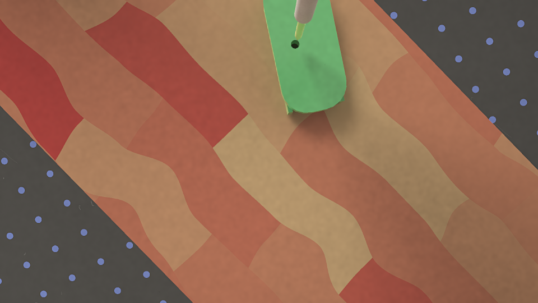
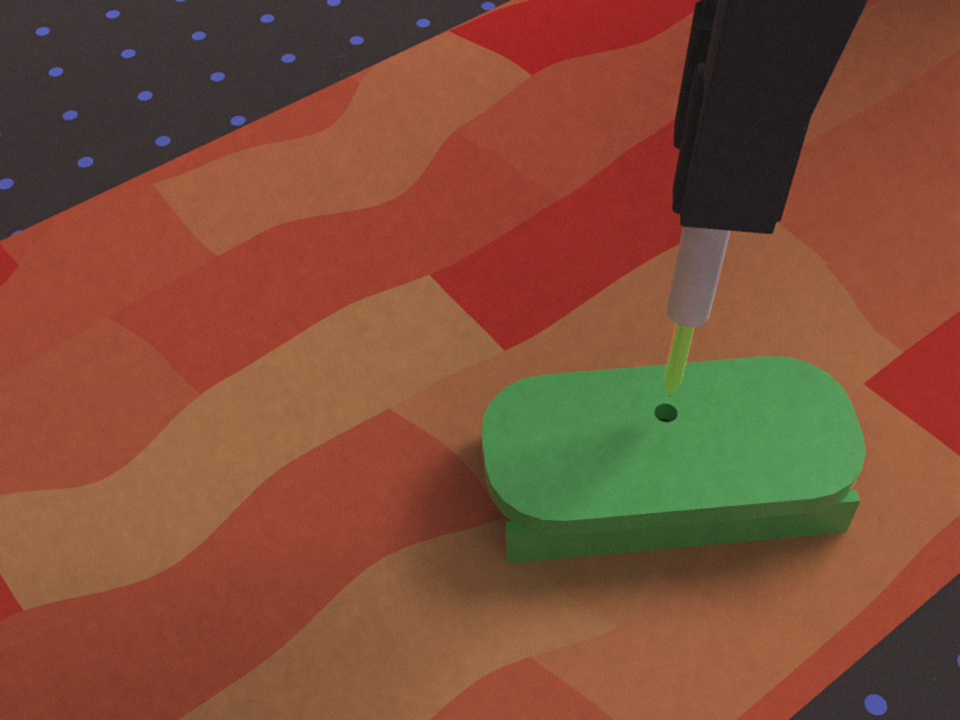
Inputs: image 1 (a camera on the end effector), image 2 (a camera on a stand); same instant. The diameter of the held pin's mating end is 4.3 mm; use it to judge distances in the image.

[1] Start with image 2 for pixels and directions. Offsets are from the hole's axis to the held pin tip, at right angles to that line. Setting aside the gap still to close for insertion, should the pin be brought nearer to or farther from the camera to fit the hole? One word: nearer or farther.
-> farther

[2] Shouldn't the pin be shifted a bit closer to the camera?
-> No

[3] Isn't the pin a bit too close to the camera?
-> Yes
